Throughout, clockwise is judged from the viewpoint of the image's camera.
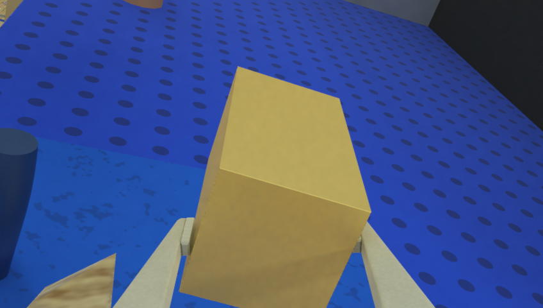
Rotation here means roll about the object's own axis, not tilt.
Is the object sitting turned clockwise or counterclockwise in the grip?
Clockwise

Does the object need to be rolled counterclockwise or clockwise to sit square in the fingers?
Counterclockwise
